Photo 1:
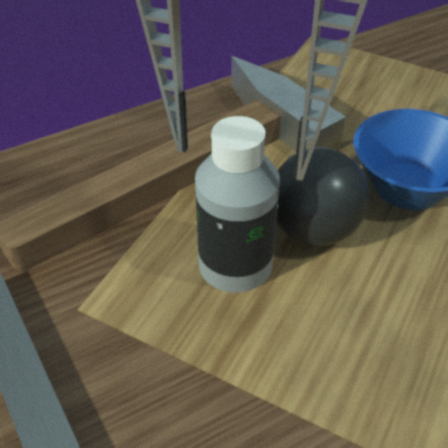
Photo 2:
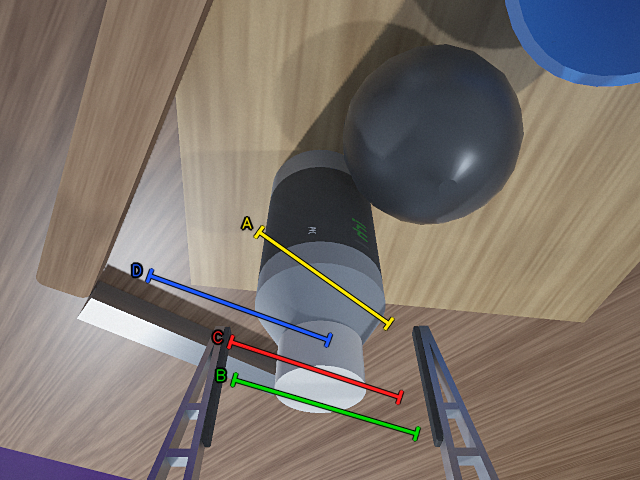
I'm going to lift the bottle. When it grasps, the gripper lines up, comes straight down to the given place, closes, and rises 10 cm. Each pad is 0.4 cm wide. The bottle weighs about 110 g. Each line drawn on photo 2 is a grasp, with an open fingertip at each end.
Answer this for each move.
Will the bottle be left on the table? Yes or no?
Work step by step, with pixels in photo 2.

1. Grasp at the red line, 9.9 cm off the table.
Open fingertips: (230, 341) and (399, 397)
Way in: clear.
The fingers overlap it by 0.6 cm from their tips.
Width at the pads: 2.7 cm
Once gripped, the pads press on it head-on.
Weight: about 110 g
Center of mass: (320, 255), 0.2 cm horizontally from the middle of where it's gripped
The pads can hold that.
Answer: No
